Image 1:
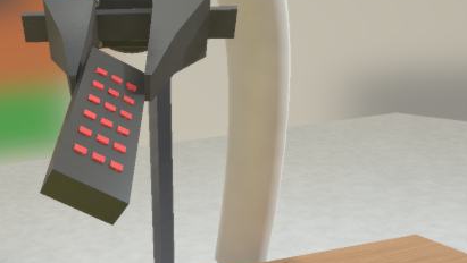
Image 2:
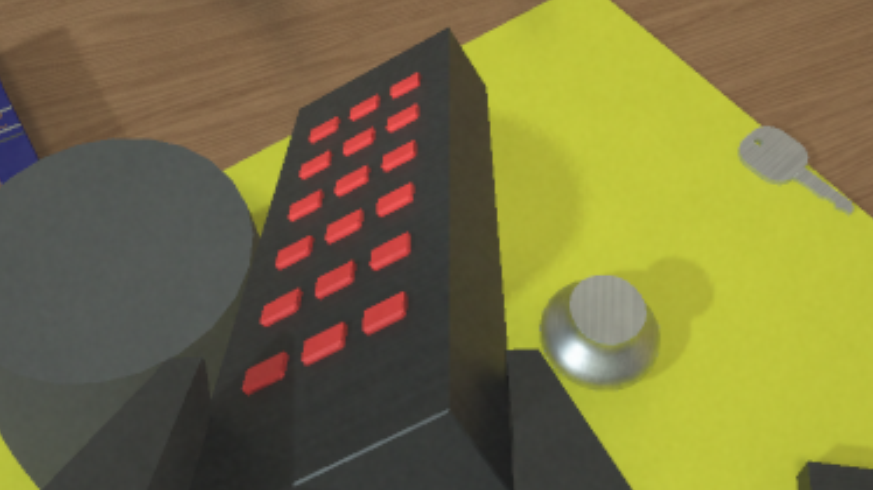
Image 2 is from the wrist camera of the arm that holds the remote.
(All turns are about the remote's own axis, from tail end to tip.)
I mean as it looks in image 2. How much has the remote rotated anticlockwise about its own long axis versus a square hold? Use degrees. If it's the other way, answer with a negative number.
+29
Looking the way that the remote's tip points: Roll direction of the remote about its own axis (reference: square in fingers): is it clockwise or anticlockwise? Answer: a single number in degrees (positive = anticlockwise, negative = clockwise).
+29
